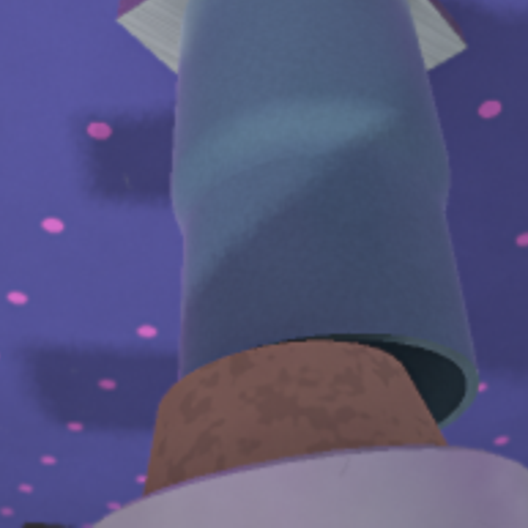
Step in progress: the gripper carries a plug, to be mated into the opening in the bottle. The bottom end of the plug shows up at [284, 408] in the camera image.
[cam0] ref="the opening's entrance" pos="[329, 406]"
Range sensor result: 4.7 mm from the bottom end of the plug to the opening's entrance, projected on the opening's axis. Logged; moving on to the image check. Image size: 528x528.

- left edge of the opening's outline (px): [191, 414]
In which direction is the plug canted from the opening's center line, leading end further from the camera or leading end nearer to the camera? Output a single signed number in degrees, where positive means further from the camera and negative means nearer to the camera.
3
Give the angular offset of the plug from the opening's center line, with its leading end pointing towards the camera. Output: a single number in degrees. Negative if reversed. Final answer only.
-3
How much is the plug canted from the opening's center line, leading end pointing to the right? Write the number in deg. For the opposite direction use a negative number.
-6
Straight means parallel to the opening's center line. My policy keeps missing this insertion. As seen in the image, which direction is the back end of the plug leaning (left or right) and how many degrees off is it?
Right, 6 degrees
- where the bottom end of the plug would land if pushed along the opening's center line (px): [283, 371]
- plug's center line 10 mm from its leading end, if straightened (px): [288, 491]
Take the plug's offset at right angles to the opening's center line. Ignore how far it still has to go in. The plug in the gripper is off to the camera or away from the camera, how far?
To the camera, 10 mm.
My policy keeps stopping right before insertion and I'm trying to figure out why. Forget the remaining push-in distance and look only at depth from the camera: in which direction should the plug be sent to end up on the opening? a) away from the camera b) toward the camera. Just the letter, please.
a
